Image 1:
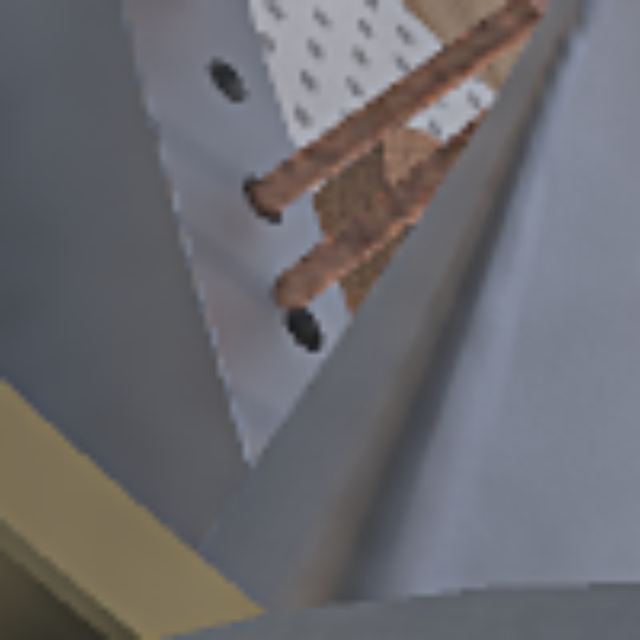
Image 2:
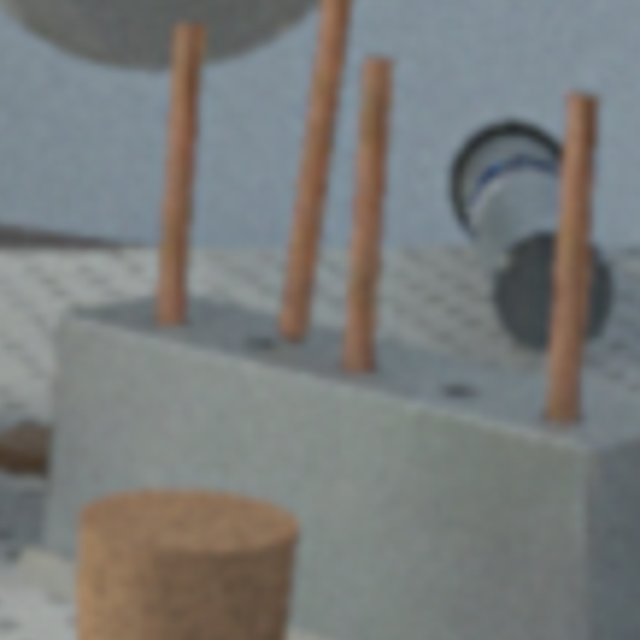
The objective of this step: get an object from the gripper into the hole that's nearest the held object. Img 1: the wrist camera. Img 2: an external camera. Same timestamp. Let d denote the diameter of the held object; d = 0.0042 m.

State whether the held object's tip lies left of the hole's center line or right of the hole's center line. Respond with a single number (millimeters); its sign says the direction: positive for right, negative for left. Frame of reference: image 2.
3.9
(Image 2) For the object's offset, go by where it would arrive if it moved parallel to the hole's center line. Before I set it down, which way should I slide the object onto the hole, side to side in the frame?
Left
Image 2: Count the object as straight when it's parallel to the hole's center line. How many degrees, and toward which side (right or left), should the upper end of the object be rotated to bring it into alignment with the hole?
4° to the left
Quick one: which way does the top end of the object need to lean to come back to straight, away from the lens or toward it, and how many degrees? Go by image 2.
Away from the lens, 3°
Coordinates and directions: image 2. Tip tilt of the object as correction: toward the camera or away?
As correction, the tip should be tilted 3° toward the camera.
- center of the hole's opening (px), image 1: (303, 327)
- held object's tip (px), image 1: (278, 301)
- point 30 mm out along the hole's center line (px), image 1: (519, 184)
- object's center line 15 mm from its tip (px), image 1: (379, 221)
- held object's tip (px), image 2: (291, 342)
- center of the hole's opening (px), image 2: (262, 343)
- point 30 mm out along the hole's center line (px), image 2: (277, 115)
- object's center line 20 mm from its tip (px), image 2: (311, 193)
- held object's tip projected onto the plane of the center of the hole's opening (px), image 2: (291, 343)
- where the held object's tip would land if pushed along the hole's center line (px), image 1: (277, 302)
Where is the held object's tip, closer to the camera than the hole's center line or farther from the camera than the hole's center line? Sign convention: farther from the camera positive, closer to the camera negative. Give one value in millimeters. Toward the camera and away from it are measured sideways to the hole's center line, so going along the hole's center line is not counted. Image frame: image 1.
-1.6
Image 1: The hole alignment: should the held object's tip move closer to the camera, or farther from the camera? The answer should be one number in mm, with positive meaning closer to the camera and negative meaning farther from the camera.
-1.6
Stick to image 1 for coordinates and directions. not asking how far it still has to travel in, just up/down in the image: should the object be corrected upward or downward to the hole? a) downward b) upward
a
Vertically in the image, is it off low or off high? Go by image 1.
High
